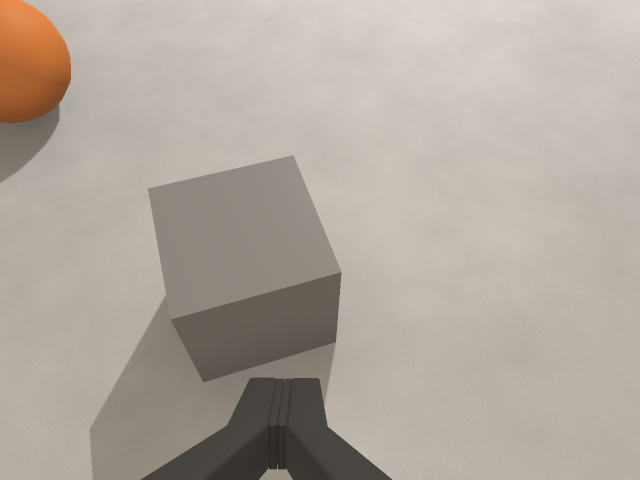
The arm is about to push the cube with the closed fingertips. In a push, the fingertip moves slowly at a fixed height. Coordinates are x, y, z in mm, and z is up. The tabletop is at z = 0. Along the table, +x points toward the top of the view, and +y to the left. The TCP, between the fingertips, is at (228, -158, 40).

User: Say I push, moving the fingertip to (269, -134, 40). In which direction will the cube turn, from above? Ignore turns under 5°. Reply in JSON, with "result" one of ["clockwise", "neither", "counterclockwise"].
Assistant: {"result": "clockwise"}
